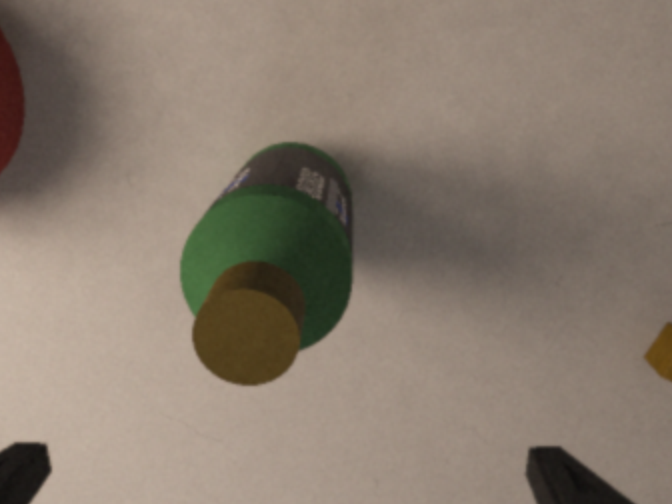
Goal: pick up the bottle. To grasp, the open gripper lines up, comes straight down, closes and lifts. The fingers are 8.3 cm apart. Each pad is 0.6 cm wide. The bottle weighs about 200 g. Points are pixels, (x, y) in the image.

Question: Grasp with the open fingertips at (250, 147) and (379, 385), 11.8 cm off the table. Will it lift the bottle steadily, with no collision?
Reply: No.
